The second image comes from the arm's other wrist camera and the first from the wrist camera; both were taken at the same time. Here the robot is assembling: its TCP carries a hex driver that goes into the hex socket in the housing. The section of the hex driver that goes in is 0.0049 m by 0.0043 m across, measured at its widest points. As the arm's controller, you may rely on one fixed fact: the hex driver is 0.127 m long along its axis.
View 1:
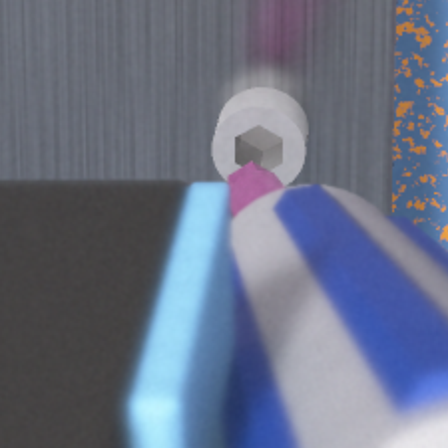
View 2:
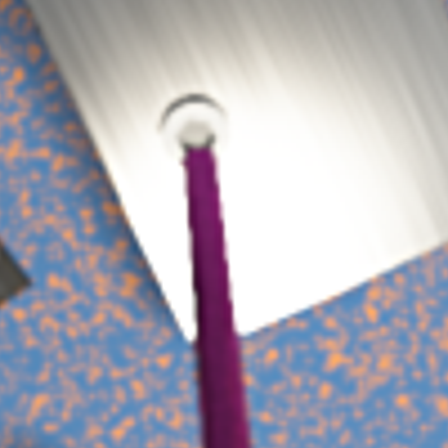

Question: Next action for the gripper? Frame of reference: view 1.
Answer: Swing the hex driver's tail end 4 degrees to the left and 20 degrees away from the viewer, pivoting on its leading end. Shift the hex driver 1 mm away from the viewer. Then push it straight in.
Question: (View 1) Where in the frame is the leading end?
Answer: [251, 188]
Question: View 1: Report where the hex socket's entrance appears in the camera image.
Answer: [258, 150]
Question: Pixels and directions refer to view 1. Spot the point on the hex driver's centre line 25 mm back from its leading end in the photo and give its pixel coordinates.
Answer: [268, 218]
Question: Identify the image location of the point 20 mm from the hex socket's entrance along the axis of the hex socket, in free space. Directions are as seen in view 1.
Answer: [240, 243]
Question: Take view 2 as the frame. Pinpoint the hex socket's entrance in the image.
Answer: [196, 137]
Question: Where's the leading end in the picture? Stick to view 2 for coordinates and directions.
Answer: [200, 160]
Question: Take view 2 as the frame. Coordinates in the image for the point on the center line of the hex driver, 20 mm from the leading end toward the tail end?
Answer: [209, 263]
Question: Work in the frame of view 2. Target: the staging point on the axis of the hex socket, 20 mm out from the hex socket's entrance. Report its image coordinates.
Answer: [203, 177]
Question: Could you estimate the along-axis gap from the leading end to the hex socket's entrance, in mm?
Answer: 10
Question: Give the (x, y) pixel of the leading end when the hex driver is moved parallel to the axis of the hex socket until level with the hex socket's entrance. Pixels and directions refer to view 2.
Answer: [197, 141]
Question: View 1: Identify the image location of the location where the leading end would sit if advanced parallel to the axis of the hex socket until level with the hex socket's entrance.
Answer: [260, 145]
